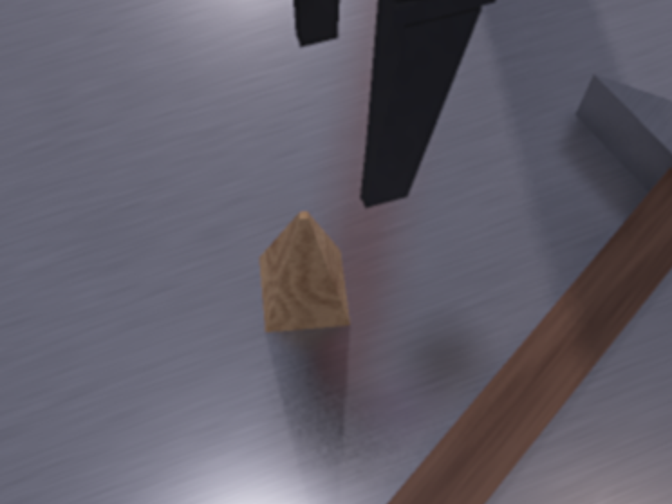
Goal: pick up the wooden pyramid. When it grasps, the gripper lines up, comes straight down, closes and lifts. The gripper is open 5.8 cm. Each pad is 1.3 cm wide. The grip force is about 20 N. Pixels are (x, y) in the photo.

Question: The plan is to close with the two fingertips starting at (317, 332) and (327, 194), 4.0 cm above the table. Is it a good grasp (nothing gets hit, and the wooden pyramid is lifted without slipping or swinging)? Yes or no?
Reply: Yes
